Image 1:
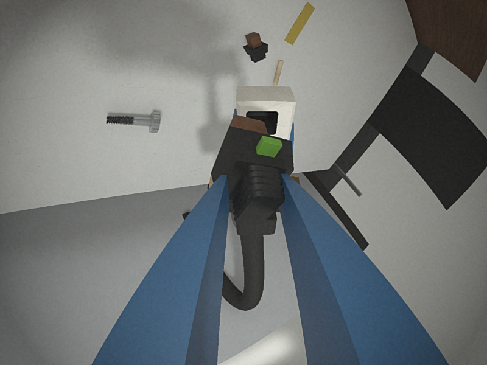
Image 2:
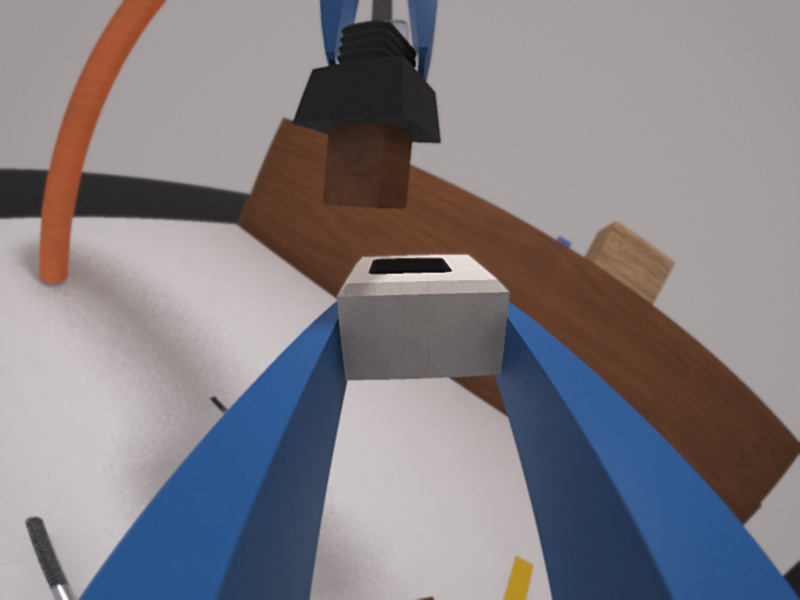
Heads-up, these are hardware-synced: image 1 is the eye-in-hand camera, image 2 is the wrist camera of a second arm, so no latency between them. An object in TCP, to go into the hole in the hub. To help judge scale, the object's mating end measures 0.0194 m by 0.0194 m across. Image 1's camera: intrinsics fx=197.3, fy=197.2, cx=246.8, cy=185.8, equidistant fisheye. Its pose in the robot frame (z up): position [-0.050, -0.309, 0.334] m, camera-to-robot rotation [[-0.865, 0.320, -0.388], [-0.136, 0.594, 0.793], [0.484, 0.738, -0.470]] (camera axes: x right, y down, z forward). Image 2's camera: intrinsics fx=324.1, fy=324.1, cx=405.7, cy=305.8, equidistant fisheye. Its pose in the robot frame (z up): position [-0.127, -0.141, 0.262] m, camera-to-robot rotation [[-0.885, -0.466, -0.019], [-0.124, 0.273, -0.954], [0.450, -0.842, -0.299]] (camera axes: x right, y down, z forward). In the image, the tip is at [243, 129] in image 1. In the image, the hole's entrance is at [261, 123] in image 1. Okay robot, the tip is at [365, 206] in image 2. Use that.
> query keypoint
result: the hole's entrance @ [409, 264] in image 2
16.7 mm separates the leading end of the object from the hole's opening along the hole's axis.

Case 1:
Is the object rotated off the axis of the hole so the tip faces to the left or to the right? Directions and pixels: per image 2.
Left
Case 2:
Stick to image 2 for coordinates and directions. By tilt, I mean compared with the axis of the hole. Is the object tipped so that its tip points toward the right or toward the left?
Its tip points toward the left.
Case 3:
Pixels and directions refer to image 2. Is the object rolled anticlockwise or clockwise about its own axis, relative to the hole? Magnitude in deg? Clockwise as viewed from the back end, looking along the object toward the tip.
22.6° clockwise
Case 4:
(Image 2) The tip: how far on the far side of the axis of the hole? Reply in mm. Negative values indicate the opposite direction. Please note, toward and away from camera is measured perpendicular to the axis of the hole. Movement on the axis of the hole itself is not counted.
9
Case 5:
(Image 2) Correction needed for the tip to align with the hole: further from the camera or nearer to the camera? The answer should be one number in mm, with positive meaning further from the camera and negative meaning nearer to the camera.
-9
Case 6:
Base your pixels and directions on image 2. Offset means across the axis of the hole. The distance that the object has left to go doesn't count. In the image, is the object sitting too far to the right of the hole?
No
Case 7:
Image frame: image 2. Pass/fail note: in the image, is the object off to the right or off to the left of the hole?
Off to the left
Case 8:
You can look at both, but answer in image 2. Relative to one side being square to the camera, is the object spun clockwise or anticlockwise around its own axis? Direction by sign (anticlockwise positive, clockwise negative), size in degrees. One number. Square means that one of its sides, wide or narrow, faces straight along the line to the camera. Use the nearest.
-27.9
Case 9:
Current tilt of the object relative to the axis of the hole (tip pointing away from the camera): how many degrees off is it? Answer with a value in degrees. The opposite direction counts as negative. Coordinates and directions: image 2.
0.0
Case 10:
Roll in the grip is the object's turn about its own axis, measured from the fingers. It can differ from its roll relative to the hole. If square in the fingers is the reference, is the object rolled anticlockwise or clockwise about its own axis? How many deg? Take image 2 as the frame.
22.6° clockwise
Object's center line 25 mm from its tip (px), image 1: [249, 160]
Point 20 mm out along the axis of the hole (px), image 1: [264, 143]
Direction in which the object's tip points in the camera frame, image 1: [-0.13, -0.82, 0.55]
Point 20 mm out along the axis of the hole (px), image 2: [407, 193]
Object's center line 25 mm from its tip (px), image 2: [373, 125]
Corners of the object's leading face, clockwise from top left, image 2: [323, 204], [354, 204], [405, 208], [380, 208]
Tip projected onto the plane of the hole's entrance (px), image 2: [368, 260]
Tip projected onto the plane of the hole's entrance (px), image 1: [243, 113]
